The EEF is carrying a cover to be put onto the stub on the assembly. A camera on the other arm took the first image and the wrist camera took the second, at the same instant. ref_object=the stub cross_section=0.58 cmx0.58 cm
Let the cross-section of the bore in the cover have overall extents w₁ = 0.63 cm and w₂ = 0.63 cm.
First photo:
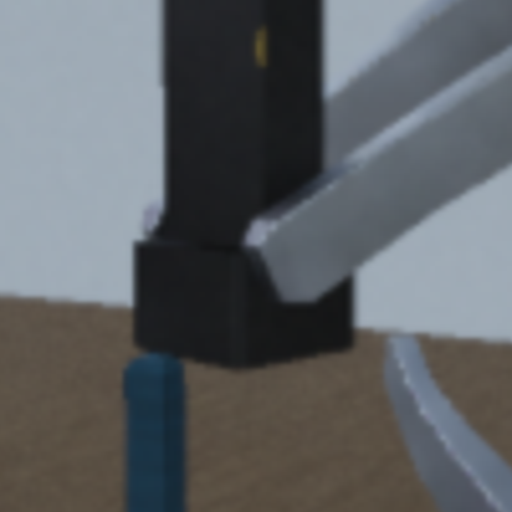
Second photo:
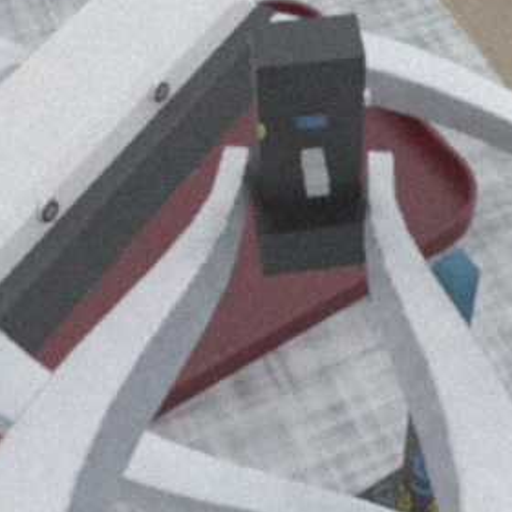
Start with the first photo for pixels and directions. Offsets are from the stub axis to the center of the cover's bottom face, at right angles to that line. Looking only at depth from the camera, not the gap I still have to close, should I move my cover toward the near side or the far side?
Toward the far side.
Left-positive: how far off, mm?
-9.7 mm
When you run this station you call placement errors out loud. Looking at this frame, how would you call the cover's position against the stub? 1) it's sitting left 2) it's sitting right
2
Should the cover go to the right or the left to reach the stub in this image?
The left
